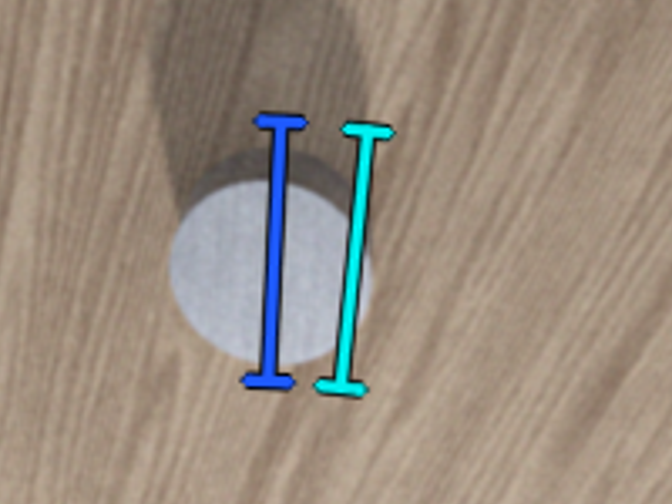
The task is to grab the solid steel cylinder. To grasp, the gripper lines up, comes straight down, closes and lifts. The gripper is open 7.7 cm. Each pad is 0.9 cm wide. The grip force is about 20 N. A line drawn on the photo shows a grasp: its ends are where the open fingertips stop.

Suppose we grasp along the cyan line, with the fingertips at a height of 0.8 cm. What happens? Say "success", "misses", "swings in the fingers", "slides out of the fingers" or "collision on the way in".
slides out of the fingers
